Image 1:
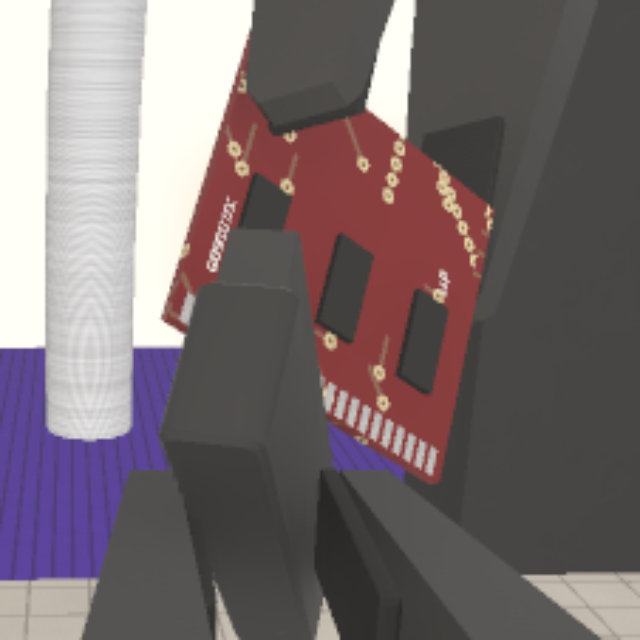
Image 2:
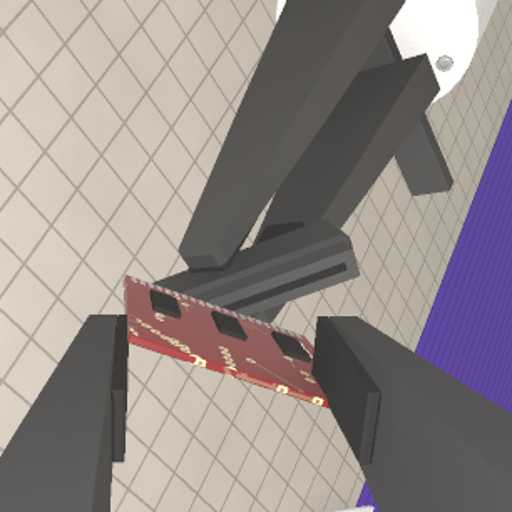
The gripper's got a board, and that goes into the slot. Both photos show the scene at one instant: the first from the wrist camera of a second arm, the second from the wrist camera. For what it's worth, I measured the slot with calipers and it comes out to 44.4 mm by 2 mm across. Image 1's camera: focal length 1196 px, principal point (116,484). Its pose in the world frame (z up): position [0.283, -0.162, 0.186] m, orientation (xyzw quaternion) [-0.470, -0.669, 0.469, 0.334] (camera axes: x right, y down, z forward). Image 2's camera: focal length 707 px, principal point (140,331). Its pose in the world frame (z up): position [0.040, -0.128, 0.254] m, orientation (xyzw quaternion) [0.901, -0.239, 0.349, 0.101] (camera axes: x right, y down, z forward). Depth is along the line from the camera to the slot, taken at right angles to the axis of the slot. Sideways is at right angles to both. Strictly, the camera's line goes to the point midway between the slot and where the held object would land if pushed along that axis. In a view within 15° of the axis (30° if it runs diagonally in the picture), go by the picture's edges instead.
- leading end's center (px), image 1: (308,407)
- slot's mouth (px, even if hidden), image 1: (289,371)
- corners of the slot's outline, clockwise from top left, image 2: (159,329), (345,262), (347,270), (162,336)
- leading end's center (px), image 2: (215,308)
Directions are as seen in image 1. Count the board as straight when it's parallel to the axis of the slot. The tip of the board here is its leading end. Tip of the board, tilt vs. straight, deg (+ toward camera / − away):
-4°
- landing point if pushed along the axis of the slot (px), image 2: (214,307)
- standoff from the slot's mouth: 1 mm
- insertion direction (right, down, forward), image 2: [0.00, -0.37, 0.93]
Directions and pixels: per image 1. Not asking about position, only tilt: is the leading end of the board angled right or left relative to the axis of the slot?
left
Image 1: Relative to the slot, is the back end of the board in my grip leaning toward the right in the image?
Yes
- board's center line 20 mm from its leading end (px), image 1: (343,266)
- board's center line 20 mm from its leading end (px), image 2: (228,336)
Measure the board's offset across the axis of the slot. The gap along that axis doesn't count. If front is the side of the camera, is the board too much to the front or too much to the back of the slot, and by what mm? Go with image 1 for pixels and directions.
Too much to the back, 8 mm.
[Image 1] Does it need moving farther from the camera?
No.
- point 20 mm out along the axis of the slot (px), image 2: (266,333)
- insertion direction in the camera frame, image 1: [-0.25, 0.88, -0.41]
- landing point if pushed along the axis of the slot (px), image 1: (307,410)
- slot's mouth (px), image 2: (251,300)
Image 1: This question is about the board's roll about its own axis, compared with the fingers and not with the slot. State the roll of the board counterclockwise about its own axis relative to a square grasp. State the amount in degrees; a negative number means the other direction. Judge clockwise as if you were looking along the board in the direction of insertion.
-19
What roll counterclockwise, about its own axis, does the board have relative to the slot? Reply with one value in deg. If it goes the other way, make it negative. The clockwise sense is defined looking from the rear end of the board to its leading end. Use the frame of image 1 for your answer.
-41
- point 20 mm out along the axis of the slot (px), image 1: (321,230)
